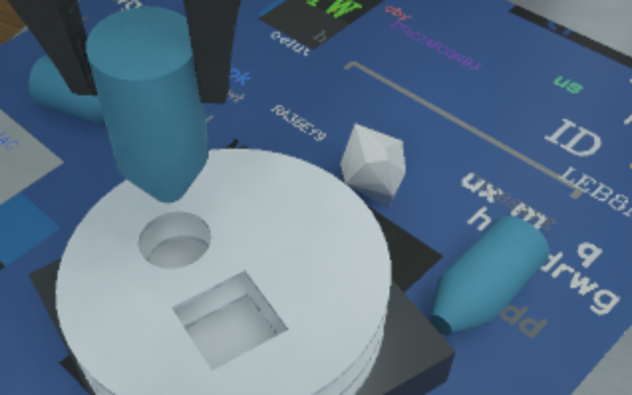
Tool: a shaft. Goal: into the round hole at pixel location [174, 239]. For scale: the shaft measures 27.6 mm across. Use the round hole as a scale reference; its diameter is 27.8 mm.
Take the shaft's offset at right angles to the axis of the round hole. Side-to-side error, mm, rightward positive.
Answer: 2.0 mm
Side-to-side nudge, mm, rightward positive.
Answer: -2.0 mm
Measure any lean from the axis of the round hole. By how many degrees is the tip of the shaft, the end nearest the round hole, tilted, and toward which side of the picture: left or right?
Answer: 2° to the left
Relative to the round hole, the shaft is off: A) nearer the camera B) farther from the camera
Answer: A
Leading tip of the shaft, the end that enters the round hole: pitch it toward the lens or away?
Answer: Toward the lens
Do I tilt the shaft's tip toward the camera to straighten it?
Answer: Yes.
